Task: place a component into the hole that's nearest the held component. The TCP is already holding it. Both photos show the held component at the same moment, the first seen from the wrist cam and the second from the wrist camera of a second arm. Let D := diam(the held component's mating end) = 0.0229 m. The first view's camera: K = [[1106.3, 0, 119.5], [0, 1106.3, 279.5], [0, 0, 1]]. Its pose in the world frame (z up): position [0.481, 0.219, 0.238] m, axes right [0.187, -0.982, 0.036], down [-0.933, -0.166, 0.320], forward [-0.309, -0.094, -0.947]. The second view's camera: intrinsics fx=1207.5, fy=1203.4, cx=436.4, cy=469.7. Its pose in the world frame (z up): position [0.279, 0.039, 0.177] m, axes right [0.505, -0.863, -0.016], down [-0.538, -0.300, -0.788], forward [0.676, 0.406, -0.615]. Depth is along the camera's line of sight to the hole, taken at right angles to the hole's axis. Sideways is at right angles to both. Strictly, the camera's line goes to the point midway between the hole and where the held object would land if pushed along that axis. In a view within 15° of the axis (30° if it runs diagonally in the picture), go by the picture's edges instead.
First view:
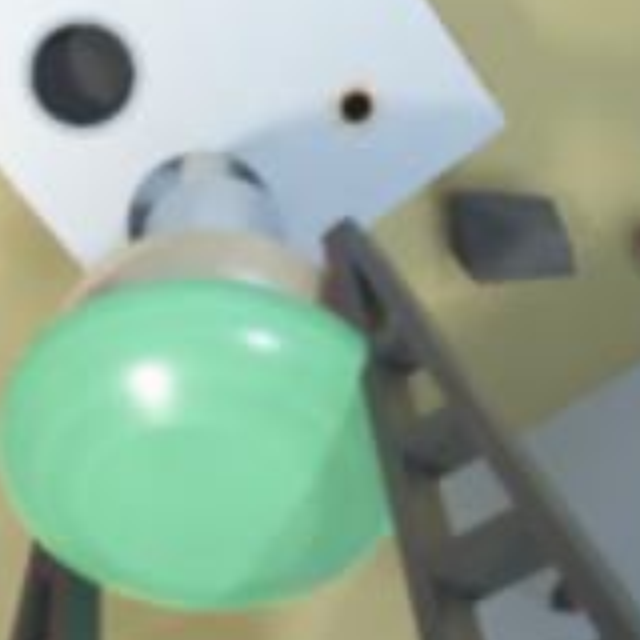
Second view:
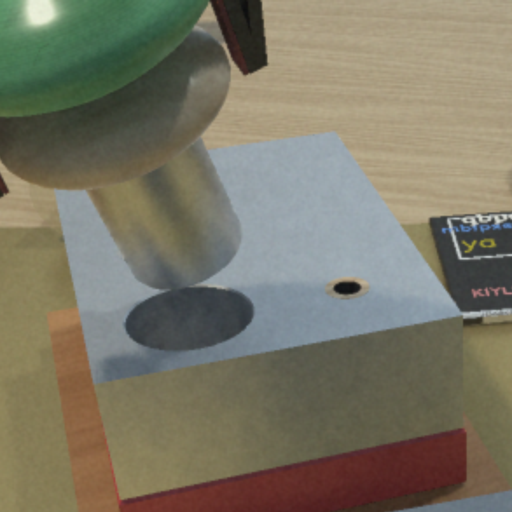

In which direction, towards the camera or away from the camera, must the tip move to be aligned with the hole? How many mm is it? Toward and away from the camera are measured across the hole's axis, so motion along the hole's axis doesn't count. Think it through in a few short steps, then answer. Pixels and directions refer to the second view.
The second view: tip at (188, 251), hole at (188, 316)
The first view: tip at (216, 235), hole at (200, 224)
Let g be the gap along the axis, d the offset away from the second view's camera, and s the offset to the right in the second view
s ≈ 1.9 mm
In the second view it looks 12.3 mm out along the axis: 0.87 g + 0.5 d = 12.3
In the first view it looks 2.6 mm out along the axis: 0.29 g - 0.94 d - 0.19 s = 2.6
Solving: g = 13.5 mm, d = 1.0 mm
So: Towards, 1.0 mm
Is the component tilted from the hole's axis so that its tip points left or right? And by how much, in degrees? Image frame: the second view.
Right, 15 degrees
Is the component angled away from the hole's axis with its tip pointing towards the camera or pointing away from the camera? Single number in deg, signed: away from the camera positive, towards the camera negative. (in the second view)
8
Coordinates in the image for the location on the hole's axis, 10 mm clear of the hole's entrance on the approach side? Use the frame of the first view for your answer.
(207, 240)
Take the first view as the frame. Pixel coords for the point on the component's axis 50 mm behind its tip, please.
(202, 445)
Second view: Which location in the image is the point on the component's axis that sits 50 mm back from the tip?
(69, 18)
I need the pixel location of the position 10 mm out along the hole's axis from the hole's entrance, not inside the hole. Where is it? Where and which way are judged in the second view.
(181, 271)
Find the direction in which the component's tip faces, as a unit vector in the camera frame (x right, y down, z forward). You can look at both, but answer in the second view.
[0.24, 0.63, 0.74]
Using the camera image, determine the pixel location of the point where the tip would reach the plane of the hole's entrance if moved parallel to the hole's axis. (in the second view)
(197, 312)
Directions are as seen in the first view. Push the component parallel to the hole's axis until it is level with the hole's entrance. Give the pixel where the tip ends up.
(206, 213)
